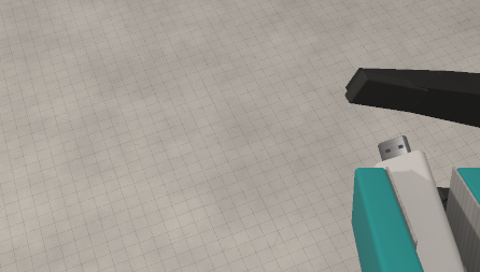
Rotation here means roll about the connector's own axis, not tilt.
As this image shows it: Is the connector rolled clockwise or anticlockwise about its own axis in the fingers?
Anticlockwise
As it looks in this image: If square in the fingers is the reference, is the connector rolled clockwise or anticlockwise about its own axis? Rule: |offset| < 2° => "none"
Anticlockwise
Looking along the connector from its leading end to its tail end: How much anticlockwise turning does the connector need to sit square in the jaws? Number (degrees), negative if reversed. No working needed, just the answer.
19
